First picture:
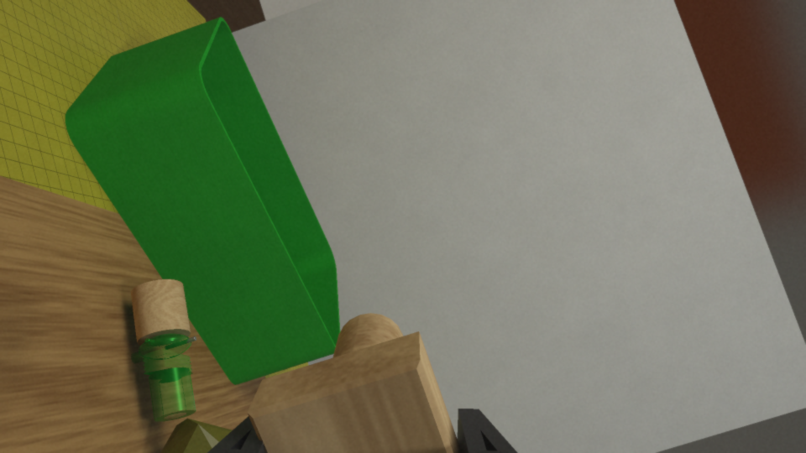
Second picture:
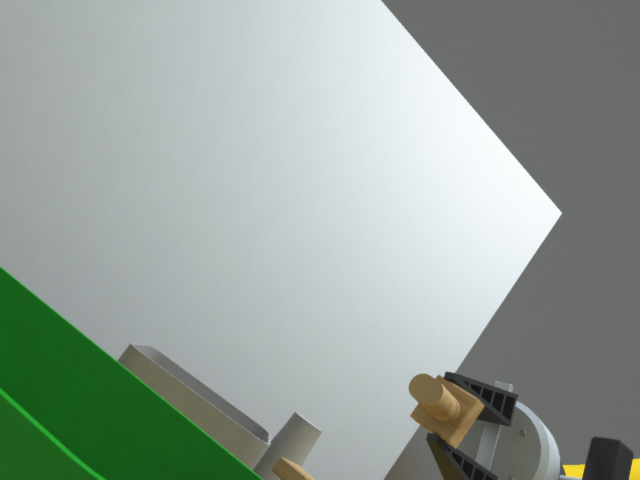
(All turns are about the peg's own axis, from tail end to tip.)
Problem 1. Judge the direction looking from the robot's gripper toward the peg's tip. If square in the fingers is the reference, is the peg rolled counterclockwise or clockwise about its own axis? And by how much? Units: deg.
19° counterclockwise

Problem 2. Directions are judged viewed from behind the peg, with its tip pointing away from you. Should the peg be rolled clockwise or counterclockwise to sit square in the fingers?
Clockwise

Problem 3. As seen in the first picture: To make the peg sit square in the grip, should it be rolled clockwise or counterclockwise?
Clockwise

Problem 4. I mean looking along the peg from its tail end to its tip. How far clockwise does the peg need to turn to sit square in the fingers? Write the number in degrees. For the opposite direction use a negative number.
19
